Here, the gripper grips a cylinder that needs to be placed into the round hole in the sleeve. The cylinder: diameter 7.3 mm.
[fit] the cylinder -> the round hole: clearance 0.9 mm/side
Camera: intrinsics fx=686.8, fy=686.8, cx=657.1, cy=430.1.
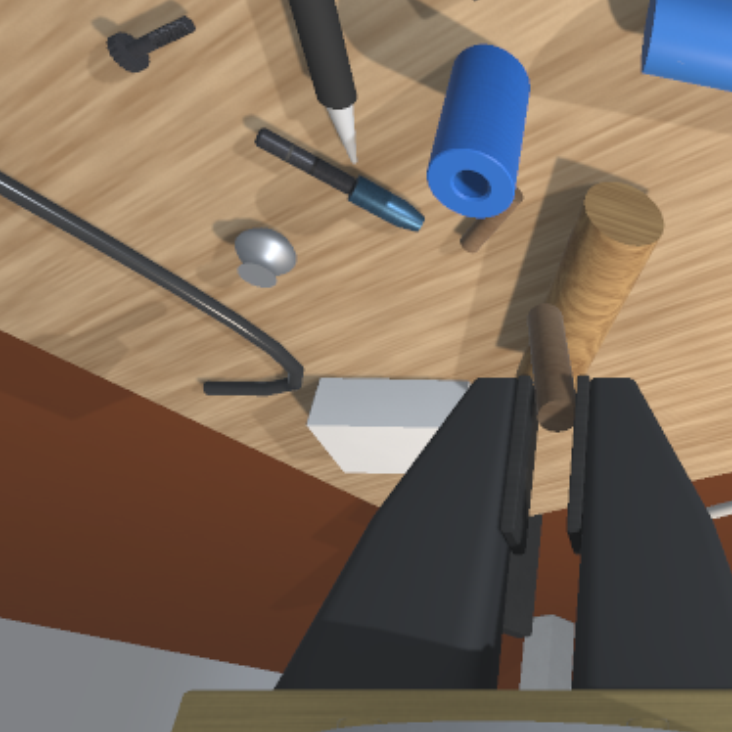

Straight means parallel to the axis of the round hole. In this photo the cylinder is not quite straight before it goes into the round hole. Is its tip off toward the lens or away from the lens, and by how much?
Away from the lens, 20°
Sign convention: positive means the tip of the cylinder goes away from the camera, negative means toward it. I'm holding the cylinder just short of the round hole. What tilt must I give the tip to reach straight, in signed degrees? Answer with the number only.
-20
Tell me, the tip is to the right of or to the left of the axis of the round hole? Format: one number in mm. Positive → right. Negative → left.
21.0
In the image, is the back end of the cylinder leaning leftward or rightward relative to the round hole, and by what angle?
Rightward, 6°
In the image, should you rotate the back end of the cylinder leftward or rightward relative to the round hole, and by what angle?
Leftward, 6°
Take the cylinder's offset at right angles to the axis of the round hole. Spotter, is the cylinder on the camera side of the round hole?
Yes
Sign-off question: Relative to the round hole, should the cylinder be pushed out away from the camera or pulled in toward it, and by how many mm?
Out away from the camera, 18.8 mm
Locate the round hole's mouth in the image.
(470, 186)
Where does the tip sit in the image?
(545, 318)
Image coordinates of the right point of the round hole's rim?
(488, 190)
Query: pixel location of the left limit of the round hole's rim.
(453, 181)
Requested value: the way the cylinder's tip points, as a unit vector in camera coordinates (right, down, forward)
[-0.19, -0.66, 0.73]
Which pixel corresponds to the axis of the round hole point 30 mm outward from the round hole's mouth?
(453, 271)
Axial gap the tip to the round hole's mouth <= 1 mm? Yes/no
No
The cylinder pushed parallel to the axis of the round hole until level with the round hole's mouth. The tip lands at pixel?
(562, 147)
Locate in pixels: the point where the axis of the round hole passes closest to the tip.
(437, 352)
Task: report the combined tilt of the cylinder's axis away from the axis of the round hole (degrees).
21 degrees
